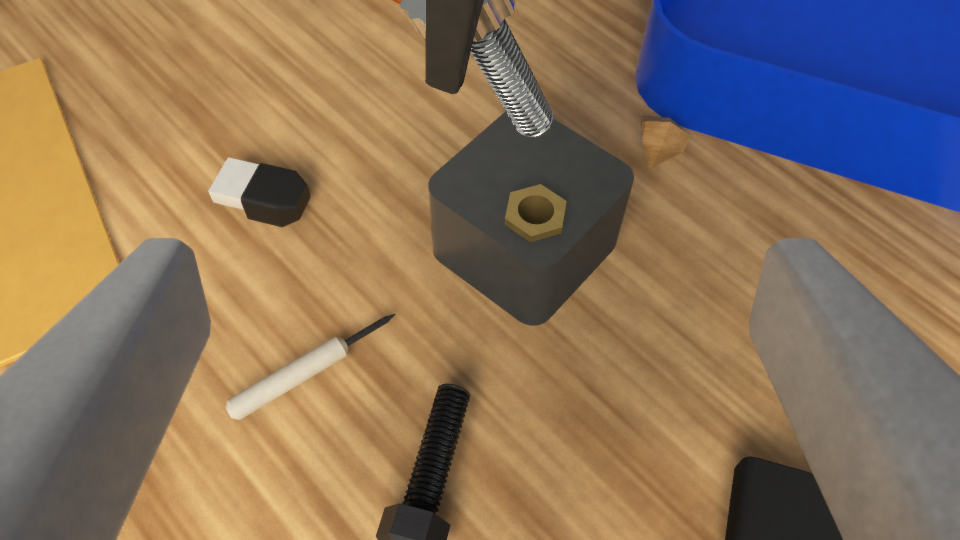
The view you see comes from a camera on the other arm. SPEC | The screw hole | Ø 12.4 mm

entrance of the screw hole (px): (535, 209)
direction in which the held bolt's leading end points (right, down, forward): [0.37, 0.40, 0.84]

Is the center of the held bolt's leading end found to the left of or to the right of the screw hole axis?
left

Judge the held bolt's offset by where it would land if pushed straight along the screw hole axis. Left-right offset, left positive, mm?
3 mm
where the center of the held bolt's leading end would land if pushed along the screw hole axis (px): (526, 207)
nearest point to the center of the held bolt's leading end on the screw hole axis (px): (546, 123)
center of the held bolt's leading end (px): (535, 121)

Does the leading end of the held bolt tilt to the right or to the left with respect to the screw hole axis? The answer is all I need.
right
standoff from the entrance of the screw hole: 42 mm
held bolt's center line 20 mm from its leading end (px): (512, 81)
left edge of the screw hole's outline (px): (517, 207)
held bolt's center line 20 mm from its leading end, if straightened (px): (540, 70)

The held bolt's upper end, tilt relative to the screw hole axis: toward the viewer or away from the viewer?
toward

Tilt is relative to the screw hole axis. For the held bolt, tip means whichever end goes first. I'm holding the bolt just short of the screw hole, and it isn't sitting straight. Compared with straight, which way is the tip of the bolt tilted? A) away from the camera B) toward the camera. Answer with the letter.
A
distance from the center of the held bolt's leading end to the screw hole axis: 3 mm
